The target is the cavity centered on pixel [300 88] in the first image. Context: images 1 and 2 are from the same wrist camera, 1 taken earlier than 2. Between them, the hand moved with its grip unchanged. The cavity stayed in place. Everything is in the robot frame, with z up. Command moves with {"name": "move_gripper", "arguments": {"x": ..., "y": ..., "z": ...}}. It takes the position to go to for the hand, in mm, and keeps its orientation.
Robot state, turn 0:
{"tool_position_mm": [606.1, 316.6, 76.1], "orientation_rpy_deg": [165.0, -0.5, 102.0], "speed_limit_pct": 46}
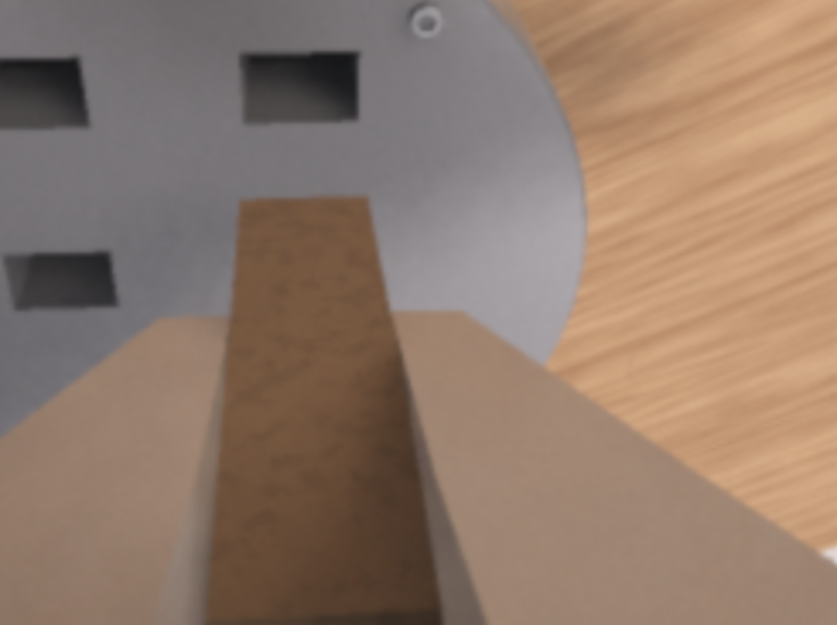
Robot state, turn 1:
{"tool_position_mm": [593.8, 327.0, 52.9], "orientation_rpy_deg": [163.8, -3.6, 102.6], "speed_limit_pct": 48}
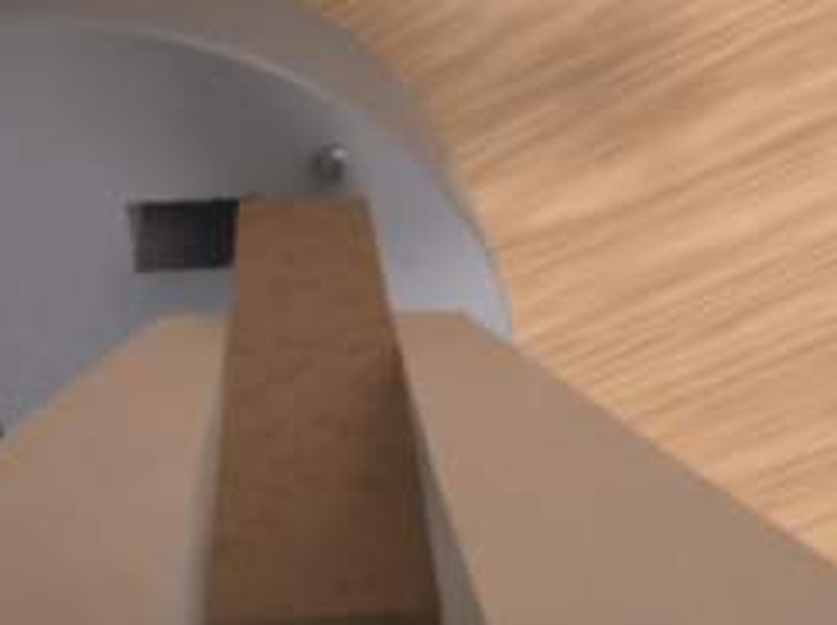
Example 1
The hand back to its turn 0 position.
{"name": "move_gripper", "arguments": {"x": 606.1, "y": 316.6, "z": 76.1}}
